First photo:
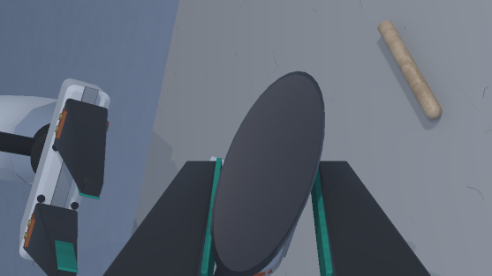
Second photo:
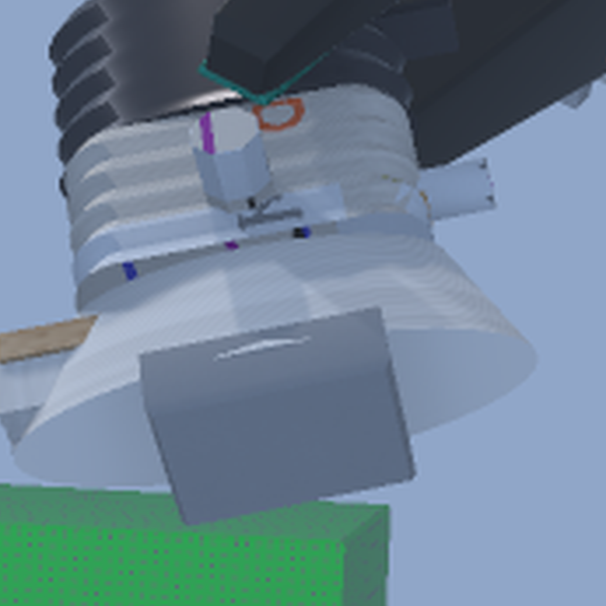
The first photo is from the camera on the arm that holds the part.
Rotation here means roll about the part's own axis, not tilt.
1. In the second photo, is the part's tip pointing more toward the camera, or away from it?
Toward

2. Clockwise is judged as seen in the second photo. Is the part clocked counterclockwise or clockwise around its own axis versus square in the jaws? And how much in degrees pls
Counterclockwise, 20 deg

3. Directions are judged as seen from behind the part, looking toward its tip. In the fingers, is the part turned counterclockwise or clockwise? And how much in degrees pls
Clockwise, 20 deg

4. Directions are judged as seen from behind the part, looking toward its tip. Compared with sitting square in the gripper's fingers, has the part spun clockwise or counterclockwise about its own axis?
Clockwise
